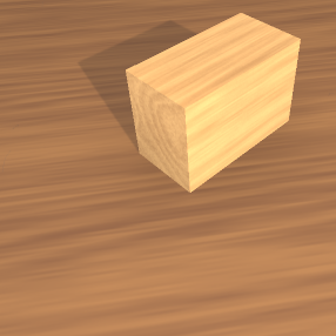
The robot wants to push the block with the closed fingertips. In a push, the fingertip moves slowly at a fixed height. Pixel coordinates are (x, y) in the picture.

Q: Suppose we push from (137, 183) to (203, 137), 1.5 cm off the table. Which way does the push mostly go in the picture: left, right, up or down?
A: right

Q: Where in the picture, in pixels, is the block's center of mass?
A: (216, 98)

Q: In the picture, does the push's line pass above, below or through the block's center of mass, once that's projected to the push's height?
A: Below it

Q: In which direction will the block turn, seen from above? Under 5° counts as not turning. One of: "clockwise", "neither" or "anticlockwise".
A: anticlockwise
